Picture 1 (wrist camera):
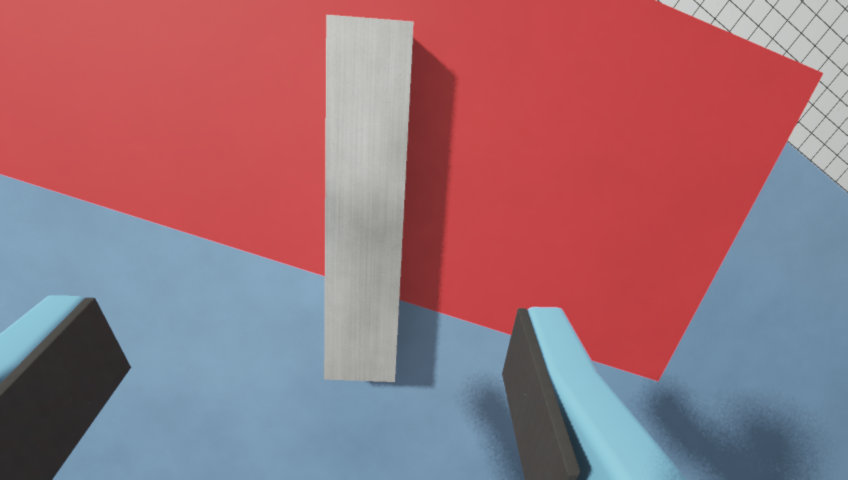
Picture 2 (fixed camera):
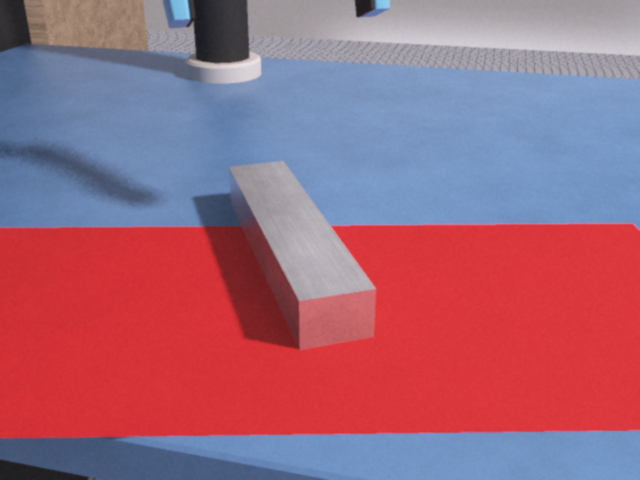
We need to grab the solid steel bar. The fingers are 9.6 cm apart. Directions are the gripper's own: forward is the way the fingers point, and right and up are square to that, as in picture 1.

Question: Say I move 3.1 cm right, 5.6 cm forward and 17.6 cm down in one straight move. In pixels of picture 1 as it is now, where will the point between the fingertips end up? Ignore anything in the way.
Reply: (415, 474)

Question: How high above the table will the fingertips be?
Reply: 3.2 cm

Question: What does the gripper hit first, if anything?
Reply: Nothing

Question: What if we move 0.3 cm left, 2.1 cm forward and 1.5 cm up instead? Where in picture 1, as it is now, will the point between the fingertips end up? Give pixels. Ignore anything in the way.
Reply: (317, 239)

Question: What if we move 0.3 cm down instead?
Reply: (317, 345)
